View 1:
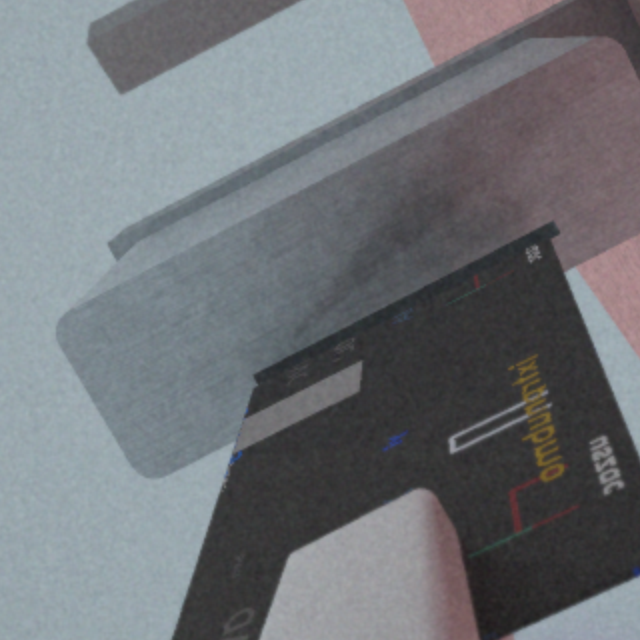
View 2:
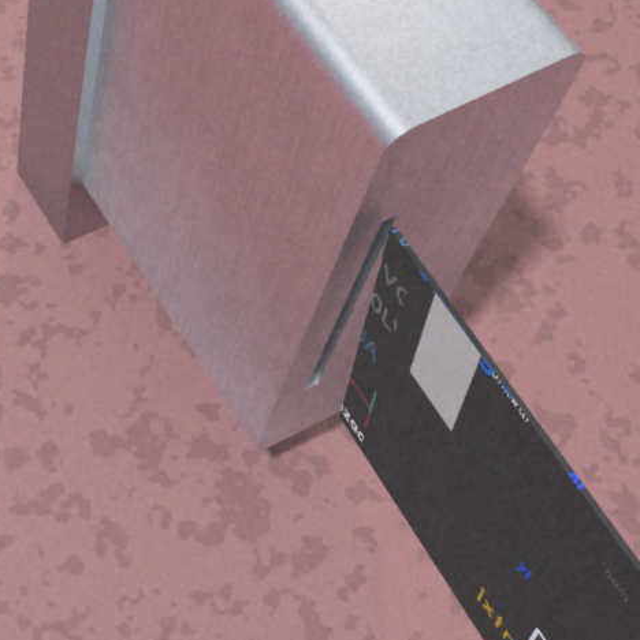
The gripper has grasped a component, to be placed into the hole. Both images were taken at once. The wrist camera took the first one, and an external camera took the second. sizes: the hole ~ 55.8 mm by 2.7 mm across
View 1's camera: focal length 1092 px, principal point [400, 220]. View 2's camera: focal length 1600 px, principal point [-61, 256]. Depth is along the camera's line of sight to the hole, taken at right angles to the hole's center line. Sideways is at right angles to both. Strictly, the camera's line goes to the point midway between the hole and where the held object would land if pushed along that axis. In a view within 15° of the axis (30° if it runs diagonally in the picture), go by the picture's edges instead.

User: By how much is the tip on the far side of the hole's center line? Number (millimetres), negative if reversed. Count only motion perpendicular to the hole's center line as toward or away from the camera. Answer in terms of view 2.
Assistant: -1.4
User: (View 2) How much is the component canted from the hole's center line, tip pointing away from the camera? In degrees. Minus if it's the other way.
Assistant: 7.6
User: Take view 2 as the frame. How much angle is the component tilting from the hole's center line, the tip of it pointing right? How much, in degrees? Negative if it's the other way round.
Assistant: 1.4
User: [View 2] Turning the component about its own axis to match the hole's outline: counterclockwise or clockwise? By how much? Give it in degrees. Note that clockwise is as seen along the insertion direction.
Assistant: 1.5° clockwise
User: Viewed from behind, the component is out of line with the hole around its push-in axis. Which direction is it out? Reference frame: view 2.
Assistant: Counterclockwise
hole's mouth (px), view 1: [406, 304]
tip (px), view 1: [399, 316]
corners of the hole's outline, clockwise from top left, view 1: [252, 375], [554, 219], [561, 234], [259, 388]
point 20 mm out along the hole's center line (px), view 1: [413, 337]
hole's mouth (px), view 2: [346, 310]
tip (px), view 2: [364, 329]
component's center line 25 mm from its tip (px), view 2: [455, 462]
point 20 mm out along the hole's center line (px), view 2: [422, 416]
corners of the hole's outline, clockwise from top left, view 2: [381, 222], [397, 214], [317, 383], [304, 390]
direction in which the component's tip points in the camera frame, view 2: [-0.38, -0.74, 0.55]
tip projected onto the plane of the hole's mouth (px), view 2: [348, 306]
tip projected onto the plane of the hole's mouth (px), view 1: [398, 309]
